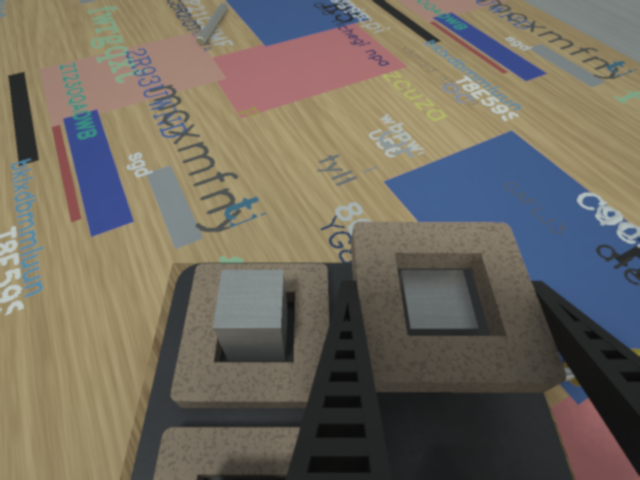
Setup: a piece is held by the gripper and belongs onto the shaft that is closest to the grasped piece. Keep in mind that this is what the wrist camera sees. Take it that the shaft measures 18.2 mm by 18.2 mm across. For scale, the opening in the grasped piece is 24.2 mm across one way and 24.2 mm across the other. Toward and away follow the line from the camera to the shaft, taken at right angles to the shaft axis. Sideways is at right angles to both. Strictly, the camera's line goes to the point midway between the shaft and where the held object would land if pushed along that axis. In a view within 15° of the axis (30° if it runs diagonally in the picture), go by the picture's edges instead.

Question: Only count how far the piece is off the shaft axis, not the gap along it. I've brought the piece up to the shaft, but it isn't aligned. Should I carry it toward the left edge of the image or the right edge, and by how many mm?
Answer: The left edge, 1.1 mm
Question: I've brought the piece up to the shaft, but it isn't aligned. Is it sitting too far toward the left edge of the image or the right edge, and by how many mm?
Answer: The right edge, 1.1 mm
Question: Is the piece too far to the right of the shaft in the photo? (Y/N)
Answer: Y
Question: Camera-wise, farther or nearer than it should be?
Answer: Nearer
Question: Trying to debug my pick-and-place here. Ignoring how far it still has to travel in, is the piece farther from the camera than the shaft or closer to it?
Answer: Closer
